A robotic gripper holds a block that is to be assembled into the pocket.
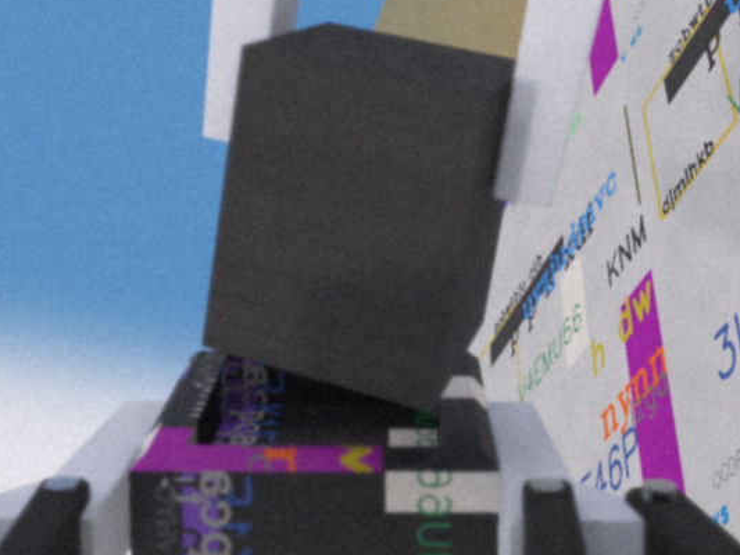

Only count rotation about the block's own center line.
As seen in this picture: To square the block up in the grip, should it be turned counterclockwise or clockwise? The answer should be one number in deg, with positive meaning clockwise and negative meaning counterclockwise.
-4
